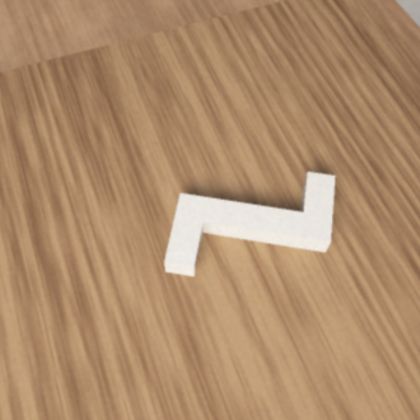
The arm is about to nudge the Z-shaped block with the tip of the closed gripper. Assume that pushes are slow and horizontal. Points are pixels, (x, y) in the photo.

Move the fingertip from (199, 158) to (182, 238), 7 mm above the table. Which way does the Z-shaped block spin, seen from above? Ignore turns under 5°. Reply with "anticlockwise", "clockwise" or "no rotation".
anticlockwise
